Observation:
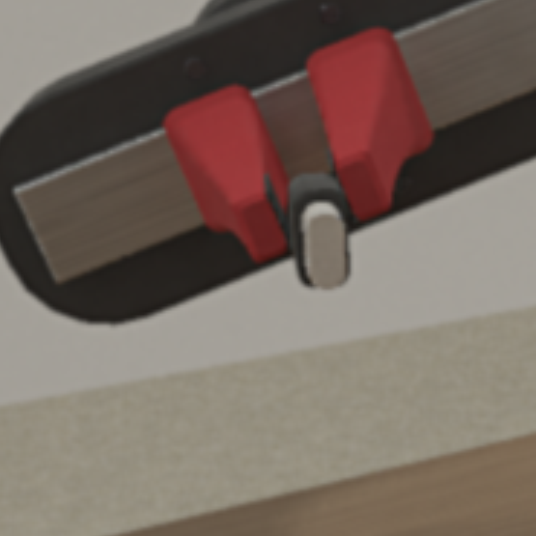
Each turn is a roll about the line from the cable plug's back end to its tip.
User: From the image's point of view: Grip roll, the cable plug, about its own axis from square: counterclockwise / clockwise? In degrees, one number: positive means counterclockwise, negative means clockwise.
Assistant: -19
